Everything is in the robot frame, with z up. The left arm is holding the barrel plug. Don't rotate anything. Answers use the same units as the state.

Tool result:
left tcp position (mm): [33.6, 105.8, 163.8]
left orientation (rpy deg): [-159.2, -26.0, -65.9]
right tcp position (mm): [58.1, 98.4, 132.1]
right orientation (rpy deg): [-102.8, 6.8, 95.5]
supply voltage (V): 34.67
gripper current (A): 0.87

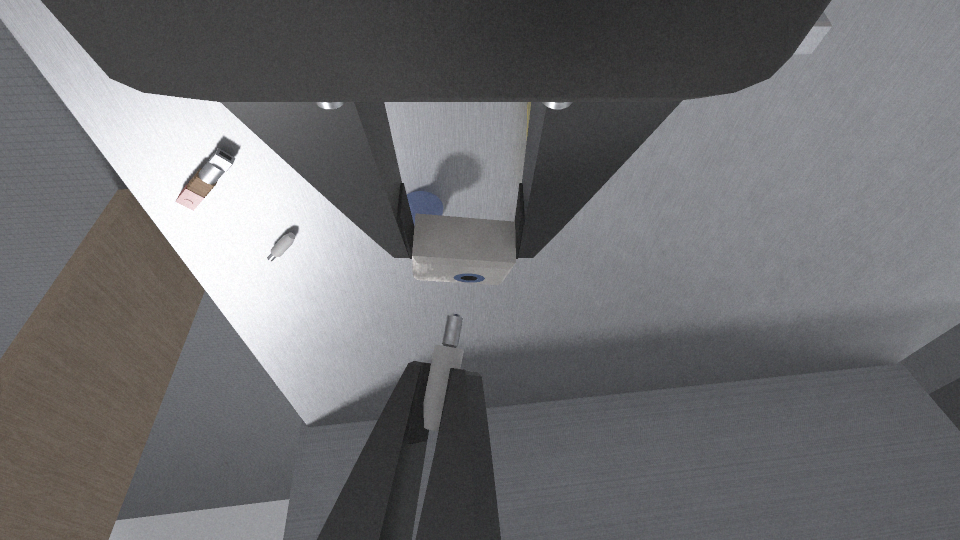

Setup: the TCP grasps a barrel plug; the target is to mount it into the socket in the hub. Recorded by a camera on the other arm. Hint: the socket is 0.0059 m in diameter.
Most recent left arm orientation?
[-159.2, -26.0, -65.9]
